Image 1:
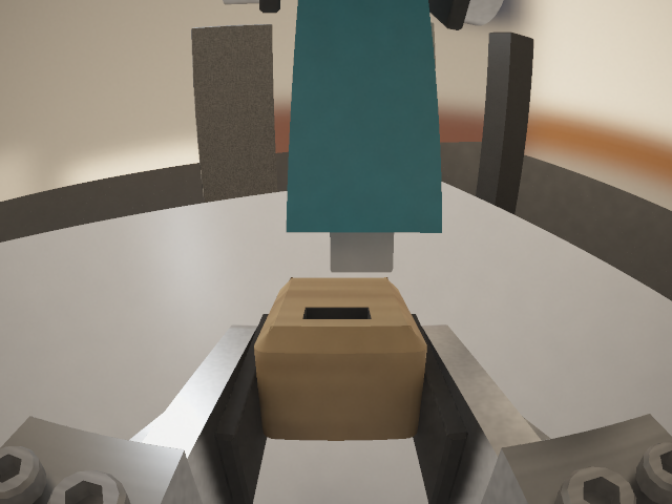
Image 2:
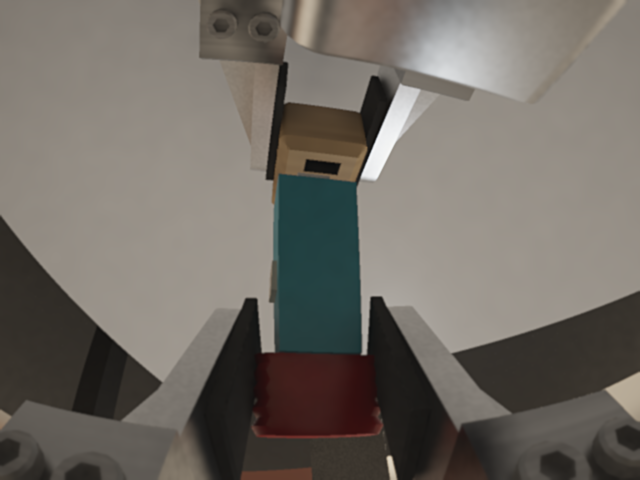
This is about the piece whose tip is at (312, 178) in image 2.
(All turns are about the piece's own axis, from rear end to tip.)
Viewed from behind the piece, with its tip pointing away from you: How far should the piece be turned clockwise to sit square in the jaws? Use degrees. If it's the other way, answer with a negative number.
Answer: -10
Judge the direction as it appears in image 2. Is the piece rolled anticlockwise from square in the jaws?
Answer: no
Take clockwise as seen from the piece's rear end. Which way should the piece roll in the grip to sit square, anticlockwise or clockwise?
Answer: anticlockwise
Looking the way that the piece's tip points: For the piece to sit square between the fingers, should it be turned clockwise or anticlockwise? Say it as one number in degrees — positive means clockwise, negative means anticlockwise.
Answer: -10
